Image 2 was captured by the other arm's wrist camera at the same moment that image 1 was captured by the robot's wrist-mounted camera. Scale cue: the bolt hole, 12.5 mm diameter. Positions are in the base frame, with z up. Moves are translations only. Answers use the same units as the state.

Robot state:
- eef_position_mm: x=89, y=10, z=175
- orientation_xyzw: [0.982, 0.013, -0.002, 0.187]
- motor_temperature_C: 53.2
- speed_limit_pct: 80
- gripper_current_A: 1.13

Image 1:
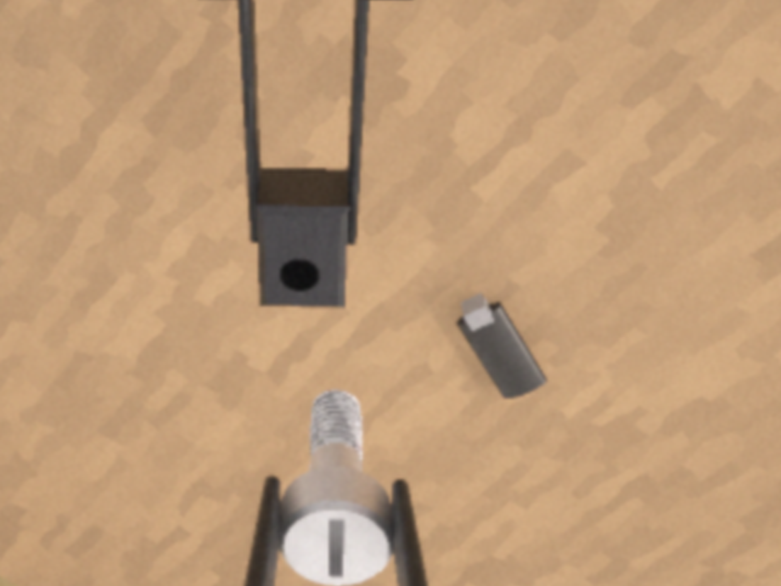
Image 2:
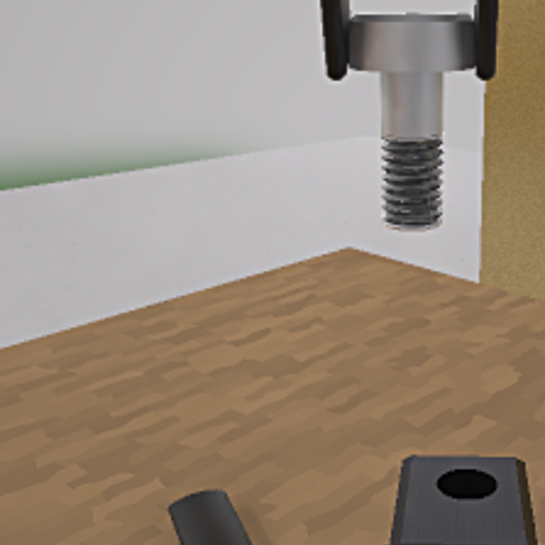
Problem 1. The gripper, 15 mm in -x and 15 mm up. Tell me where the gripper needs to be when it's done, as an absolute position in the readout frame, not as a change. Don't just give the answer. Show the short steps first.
Now at x=89, y=10, z=175
Move by x=-15, y=0, z=15
x: 89 - 15 = 74
y: 10 + 0 = 10
z: 175 + 15 = 190
So: x=74, y=10, z=190
